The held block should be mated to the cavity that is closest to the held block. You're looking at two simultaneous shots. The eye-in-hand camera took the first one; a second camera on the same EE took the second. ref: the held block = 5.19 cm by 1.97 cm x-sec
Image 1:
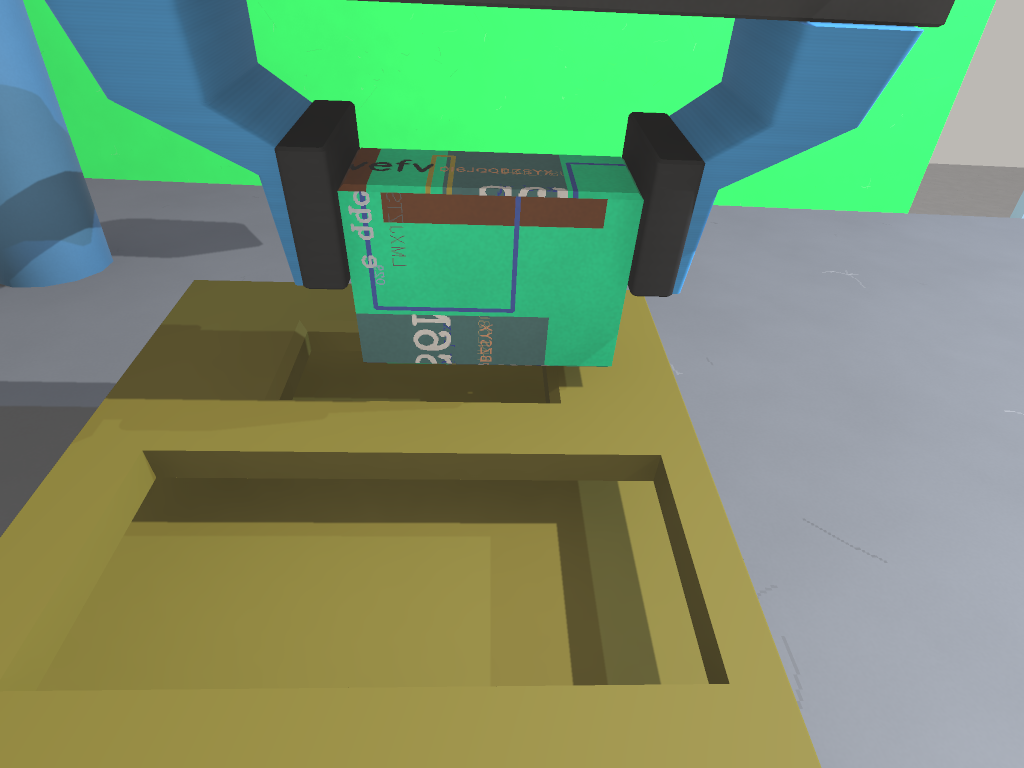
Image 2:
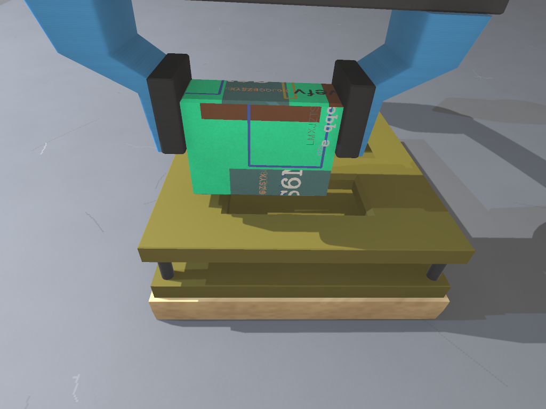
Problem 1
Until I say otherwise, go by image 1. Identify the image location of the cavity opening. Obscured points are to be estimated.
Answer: [421, 358]

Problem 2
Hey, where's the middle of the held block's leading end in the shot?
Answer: [488, 339]

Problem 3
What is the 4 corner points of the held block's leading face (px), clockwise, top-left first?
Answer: [380, 315], [594, 319], [606, 366], [368, 362]

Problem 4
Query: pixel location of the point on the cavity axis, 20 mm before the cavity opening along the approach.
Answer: [415, 281]

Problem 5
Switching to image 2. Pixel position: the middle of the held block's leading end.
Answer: [260, 181]

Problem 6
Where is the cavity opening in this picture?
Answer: [295, 192]

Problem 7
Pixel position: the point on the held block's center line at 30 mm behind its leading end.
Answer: [262, 113]

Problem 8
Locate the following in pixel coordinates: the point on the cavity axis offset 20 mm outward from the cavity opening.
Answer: [300, 151]

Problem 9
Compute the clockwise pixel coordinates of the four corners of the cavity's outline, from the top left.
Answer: [231, 174], [354, 176], [369, 212], [226, 210]

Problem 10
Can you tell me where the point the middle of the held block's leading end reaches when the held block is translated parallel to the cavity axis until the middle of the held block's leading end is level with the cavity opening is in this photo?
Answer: [260, 191]

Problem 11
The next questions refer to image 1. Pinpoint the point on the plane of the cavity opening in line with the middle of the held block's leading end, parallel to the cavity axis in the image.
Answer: [488, 359]

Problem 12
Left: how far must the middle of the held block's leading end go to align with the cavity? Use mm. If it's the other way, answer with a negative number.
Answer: 15

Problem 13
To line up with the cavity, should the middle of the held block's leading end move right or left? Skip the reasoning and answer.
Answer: left
